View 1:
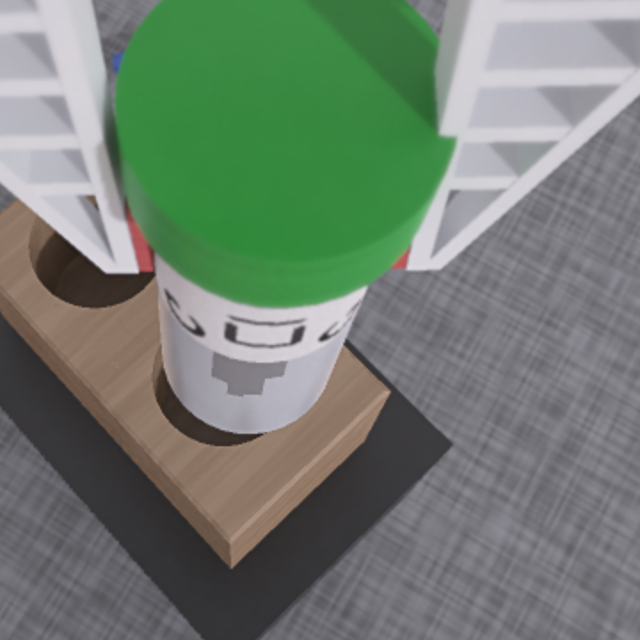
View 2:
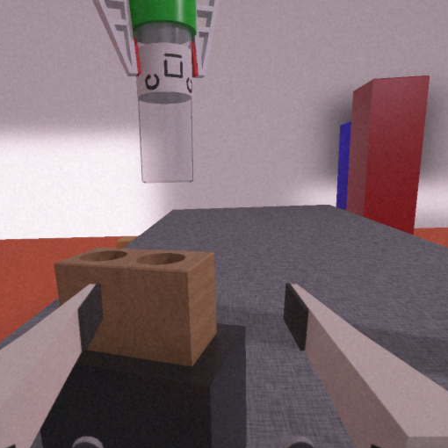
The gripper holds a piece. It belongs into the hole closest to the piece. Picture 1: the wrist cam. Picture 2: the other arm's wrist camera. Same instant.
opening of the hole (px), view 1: (223, 375)
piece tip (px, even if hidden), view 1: (247, 351)
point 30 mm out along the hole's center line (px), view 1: (222, 334)
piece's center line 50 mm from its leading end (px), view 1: (265, 238)
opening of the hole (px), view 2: (161, 258)
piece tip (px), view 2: (167, 182)
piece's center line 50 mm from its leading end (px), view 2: (164, 82)
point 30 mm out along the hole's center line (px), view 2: (157, 206)
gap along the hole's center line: 43 mm
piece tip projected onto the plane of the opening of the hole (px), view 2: (172, 259)
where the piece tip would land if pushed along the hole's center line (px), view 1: (245, 407)
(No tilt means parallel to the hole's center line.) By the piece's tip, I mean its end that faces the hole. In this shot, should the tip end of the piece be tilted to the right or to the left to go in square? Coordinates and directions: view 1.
It should be tilted to the right.
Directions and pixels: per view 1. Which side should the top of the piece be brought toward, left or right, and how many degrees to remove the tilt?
Left, 2°
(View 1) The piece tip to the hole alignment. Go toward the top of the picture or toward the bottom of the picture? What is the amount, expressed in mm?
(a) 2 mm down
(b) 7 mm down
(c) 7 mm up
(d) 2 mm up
c
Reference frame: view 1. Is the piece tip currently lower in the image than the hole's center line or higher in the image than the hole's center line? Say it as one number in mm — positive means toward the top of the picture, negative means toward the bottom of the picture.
-7
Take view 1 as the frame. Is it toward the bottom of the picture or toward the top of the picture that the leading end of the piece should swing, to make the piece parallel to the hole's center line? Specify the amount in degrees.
up, 1°
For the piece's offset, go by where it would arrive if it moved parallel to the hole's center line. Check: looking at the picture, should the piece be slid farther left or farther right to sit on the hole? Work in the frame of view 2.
Farther left
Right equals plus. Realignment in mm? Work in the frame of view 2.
-6 mm
